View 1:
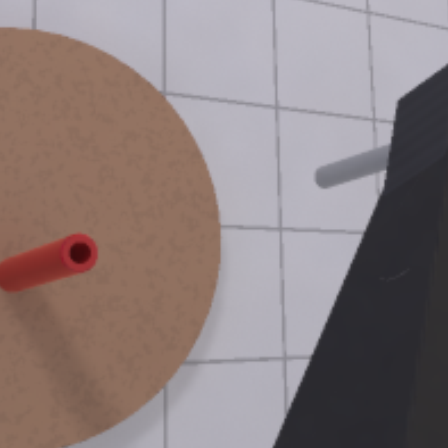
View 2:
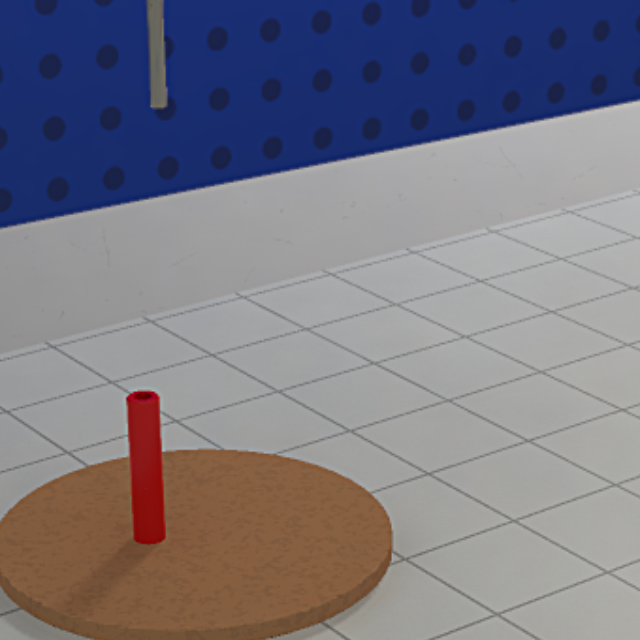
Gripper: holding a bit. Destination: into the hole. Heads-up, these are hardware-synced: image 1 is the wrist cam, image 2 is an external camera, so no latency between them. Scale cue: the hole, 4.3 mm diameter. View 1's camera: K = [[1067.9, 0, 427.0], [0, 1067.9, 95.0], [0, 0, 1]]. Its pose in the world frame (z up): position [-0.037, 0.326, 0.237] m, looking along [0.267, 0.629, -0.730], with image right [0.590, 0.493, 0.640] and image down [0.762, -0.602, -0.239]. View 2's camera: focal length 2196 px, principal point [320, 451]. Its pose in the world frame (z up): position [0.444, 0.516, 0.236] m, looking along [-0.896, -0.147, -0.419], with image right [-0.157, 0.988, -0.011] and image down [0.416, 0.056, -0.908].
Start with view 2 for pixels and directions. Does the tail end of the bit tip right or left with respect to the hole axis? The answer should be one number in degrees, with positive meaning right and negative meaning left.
0
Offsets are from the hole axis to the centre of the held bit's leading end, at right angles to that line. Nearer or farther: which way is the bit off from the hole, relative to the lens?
Nearer
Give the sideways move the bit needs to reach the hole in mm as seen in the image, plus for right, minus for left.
-6.4 mm
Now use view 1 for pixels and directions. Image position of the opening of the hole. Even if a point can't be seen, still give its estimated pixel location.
[80, 252]
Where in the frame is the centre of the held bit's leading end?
[322, 177]
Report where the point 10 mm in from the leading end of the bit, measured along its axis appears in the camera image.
[362, 165]
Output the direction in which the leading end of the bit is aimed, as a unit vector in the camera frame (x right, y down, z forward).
[-0.64, 0.24, 0.73]
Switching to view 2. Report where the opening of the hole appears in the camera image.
[142, 396]
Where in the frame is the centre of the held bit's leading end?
[158, 106]
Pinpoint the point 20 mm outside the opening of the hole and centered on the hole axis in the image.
[138, 313]
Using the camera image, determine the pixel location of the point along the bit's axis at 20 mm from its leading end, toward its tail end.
[154, 12]
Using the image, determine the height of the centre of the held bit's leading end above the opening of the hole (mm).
68.7 mm
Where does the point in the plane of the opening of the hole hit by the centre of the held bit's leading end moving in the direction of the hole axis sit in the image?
[171, 405]
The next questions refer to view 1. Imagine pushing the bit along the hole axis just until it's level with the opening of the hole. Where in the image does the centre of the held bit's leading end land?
[123, 242]
